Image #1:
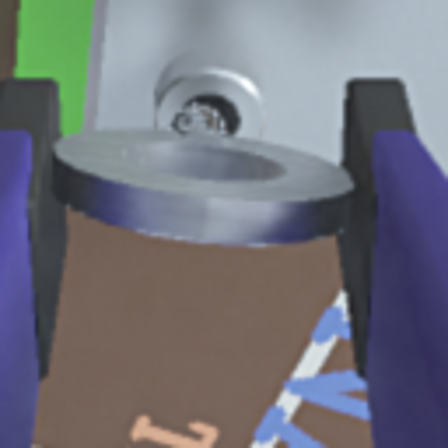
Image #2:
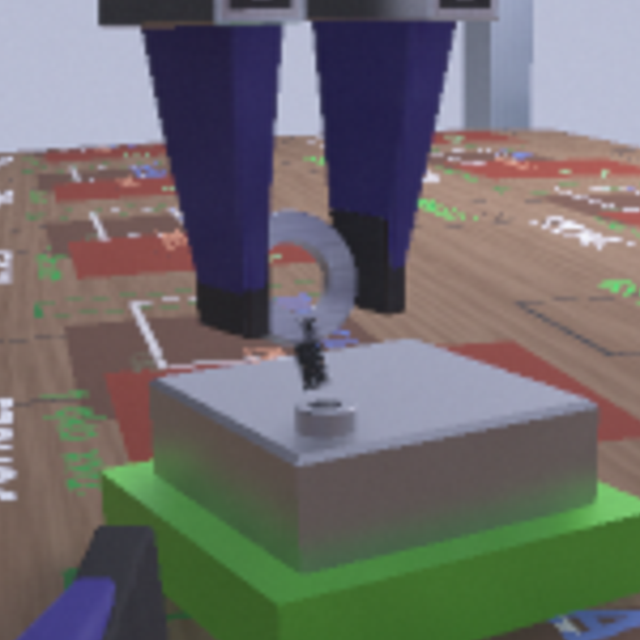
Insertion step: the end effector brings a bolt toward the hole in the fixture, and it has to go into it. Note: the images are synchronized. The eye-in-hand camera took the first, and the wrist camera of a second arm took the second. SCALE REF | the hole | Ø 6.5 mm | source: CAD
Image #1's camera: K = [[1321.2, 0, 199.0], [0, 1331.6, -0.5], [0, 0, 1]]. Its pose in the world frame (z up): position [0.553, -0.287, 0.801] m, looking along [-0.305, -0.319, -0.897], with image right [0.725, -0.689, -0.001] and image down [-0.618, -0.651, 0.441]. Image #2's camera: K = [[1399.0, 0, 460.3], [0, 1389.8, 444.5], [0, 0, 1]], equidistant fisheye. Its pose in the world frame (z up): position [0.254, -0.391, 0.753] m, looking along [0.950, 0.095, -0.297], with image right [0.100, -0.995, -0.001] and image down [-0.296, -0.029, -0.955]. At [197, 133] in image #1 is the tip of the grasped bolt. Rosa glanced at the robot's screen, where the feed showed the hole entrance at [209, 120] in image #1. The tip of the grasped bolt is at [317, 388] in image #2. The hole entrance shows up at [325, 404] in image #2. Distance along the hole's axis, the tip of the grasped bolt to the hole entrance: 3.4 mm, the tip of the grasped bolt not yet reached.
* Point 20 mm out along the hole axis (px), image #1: [211, 236]
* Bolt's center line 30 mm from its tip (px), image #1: [204, 206]
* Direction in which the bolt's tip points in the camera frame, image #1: [-0.02, -0.09, 1.00]
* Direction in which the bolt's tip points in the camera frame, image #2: [0.22, 0.98, 0.01]
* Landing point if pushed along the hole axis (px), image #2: [317, 405]
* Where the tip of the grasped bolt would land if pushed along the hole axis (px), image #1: [197, 115]
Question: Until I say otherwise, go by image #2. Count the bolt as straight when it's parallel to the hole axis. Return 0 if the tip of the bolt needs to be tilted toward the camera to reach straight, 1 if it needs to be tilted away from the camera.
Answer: 1
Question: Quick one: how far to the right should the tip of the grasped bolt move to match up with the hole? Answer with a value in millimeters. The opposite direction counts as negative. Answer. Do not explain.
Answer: +1.4
